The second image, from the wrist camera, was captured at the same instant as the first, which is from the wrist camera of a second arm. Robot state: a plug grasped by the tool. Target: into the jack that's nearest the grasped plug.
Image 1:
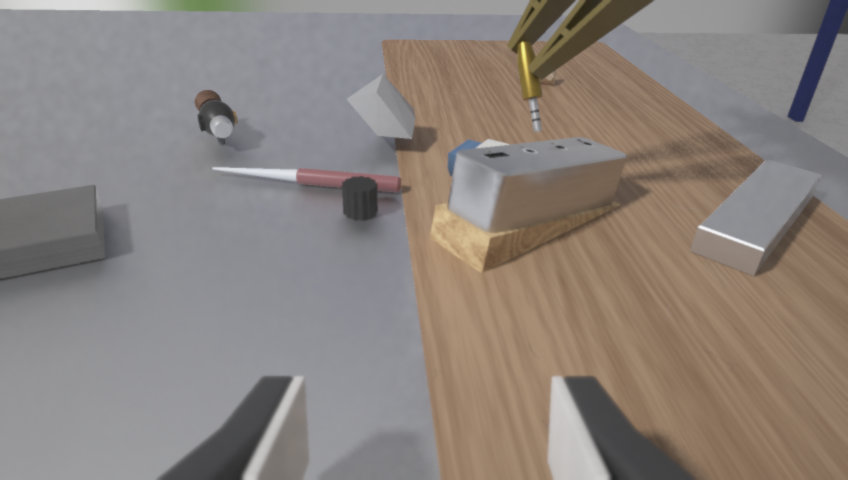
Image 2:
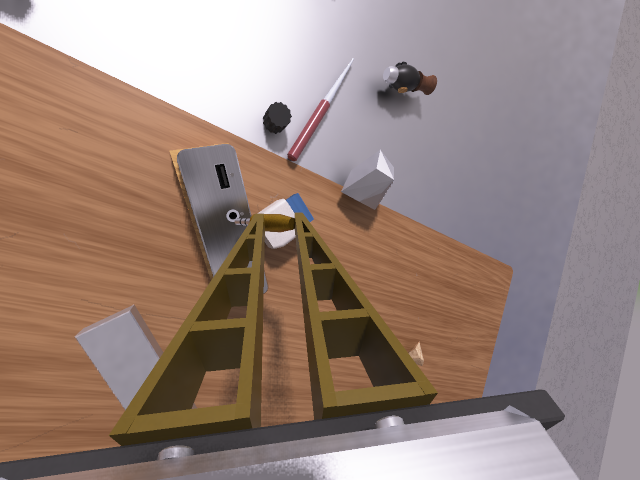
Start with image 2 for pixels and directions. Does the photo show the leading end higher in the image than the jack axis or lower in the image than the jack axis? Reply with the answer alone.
Lower
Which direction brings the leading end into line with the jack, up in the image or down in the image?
Up
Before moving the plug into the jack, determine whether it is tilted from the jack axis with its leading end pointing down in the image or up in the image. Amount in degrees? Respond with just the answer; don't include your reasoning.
Down, 4°
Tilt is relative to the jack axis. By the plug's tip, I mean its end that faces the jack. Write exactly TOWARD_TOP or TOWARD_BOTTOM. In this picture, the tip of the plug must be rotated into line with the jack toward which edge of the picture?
TOWARD_TOP
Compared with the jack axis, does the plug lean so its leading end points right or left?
Left
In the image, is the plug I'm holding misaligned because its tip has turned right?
No
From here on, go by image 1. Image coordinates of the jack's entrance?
(530, 151)
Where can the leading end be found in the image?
(537, 131)
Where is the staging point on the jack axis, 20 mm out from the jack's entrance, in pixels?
(541, 104)
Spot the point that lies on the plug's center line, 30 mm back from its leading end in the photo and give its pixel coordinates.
(526, 60)
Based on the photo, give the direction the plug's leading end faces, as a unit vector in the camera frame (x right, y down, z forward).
[0.17, 0.98, 0.05]
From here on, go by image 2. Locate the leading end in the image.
(236, 221)
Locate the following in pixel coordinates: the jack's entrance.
(233, 215)
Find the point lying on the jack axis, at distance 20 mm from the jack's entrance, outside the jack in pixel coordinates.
(240, 221)
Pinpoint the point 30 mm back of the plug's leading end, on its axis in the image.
(280, 223)
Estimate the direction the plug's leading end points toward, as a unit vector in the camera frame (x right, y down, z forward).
[-0.84, -0.07, 0.54]
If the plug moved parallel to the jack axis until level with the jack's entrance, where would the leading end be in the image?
(233, 219)
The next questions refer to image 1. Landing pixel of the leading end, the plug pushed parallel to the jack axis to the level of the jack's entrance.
(533, 150)
